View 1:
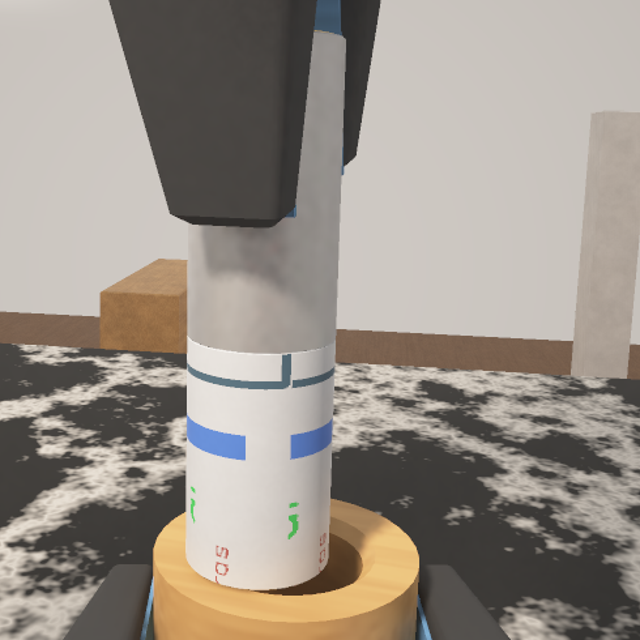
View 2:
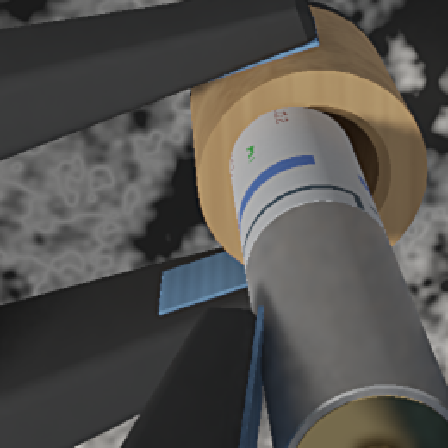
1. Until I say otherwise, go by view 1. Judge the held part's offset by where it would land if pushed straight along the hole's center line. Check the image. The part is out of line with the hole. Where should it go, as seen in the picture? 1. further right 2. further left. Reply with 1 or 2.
1
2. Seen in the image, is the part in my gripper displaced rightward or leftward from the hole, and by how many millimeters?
Leftward, 4 mm
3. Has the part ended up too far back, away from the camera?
No
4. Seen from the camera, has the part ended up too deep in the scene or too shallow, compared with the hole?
Too shallow
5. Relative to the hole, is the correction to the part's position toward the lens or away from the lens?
Away from the lens
